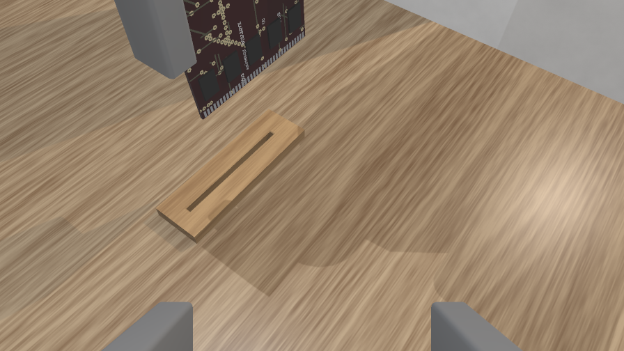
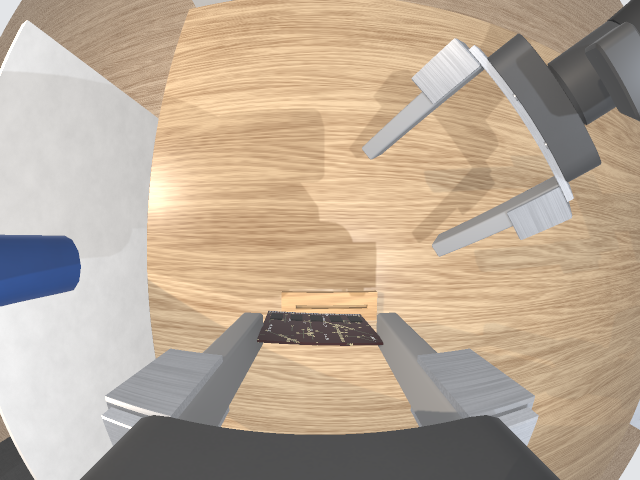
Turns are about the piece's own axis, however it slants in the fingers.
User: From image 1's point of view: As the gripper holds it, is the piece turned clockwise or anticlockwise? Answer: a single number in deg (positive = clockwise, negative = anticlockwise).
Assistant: +3

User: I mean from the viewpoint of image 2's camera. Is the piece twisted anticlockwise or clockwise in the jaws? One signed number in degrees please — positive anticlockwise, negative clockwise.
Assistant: -3

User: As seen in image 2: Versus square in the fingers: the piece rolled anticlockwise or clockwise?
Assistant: clockwise

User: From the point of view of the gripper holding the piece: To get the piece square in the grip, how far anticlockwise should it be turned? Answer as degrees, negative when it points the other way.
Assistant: +3
